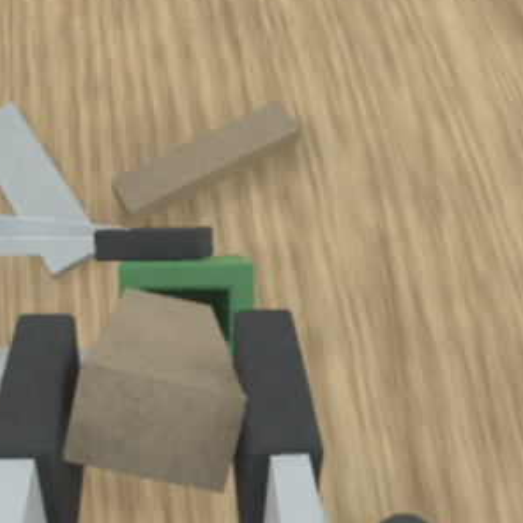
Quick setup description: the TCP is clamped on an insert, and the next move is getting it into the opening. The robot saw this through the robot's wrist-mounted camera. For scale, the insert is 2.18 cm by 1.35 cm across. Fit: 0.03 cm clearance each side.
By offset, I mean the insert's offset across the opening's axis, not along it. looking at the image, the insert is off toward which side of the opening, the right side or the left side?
the left side
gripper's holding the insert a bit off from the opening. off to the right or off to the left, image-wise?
to the left
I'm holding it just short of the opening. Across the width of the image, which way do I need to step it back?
To the right.
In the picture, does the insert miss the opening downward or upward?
It misses downward in the picture.
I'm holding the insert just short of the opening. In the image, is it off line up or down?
down
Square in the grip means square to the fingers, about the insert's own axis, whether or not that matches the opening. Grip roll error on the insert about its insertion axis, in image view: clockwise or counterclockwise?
clockwise
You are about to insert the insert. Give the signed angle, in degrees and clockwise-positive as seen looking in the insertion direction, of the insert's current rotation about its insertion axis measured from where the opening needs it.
+13.6°
